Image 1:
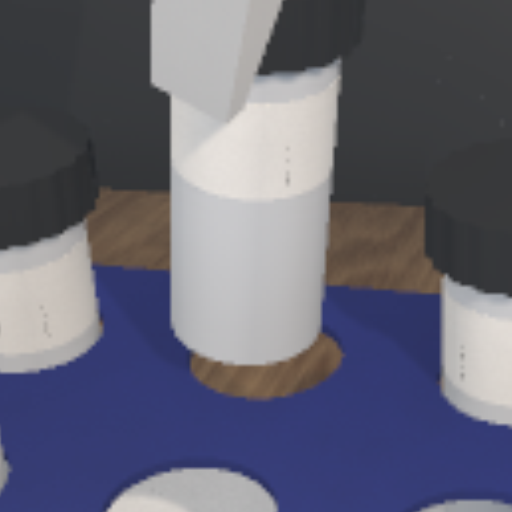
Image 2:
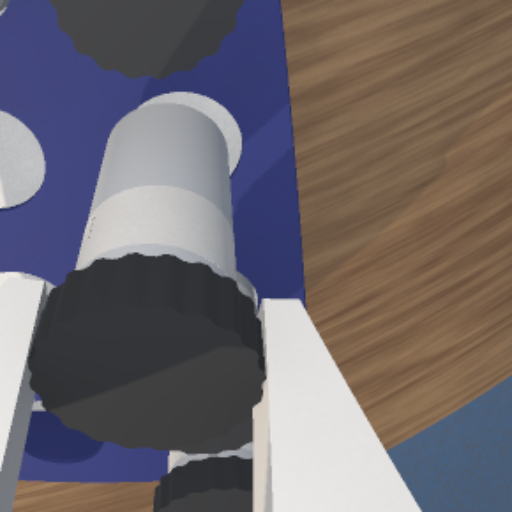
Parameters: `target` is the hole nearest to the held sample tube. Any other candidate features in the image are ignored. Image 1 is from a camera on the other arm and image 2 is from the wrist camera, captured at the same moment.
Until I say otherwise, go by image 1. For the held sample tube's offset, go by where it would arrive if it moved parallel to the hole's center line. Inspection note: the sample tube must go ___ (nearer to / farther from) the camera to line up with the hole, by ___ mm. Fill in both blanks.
Farther from, 2 mm
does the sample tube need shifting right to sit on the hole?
yes
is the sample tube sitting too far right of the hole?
no
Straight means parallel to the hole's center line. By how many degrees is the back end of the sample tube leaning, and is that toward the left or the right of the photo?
5.8°, toward the right.
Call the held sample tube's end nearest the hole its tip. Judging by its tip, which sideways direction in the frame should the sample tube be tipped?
Right
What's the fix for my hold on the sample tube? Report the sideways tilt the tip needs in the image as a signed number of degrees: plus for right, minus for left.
5.8°
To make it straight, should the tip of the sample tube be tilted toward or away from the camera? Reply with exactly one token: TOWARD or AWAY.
TOWARD
